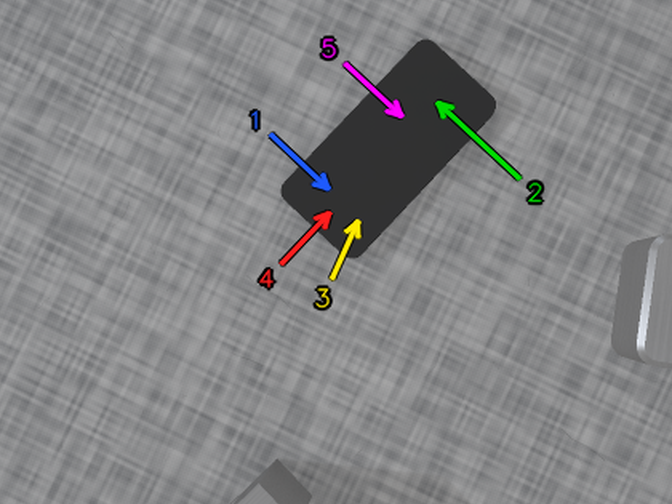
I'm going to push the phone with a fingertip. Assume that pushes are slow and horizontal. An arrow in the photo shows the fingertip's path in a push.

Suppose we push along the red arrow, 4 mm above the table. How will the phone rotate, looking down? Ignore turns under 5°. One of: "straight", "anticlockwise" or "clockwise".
straight
